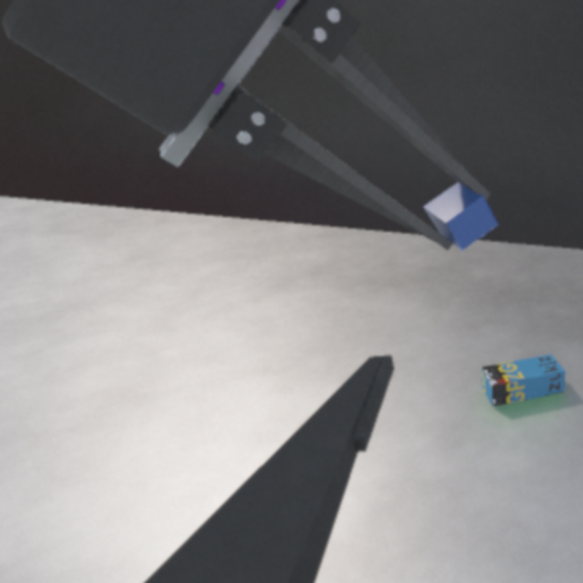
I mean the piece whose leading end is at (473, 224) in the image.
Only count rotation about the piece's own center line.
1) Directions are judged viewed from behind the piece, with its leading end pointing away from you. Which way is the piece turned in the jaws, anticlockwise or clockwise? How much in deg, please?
anticlockwise, 20°
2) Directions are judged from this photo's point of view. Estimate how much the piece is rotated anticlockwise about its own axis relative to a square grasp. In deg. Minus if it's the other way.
-20
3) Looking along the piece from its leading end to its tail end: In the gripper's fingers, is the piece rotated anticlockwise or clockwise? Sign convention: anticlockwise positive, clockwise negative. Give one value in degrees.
-20
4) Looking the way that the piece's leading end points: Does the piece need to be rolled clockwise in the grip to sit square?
yes
